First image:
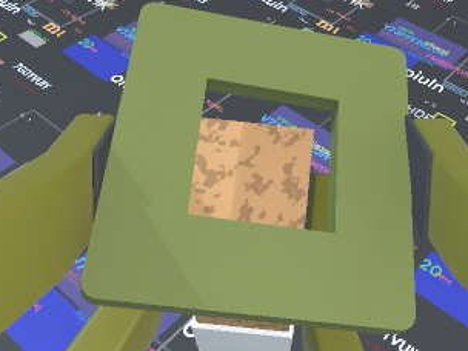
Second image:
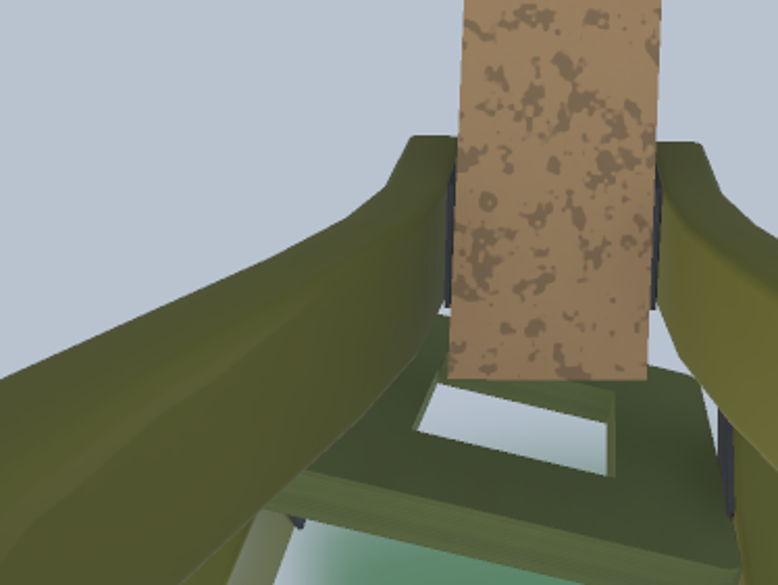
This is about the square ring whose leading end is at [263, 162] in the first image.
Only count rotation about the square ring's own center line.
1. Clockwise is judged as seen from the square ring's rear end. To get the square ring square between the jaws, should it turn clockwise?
No

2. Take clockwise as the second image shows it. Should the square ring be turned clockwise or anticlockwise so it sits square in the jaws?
Clockwise

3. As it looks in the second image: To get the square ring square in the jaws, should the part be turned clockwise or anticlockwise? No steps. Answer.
Clockwise
